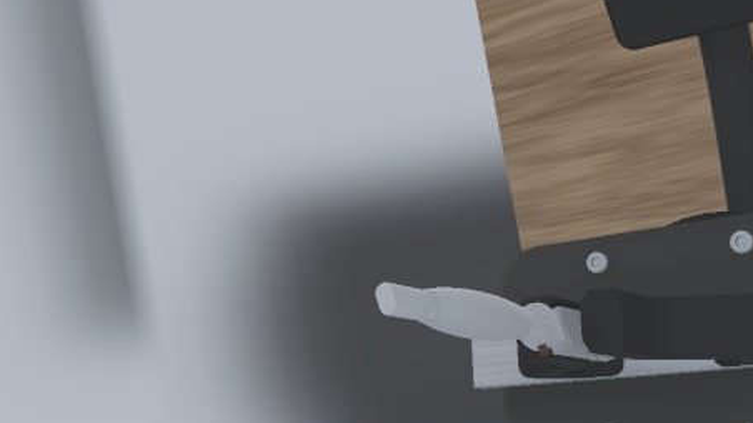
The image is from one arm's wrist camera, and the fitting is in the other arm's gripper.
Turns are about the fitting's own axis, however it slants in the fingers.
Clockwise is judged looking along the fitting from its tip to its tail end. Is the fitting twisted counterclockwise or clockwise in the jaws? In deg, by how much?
counterclockwise, 17°

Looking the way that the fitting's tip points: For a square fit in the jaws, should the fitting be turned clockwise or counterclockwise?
counterclockwise

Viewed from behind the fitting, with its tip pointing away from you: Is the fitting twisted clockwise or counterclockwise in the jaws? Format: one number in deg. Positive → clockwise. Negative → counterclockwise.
17
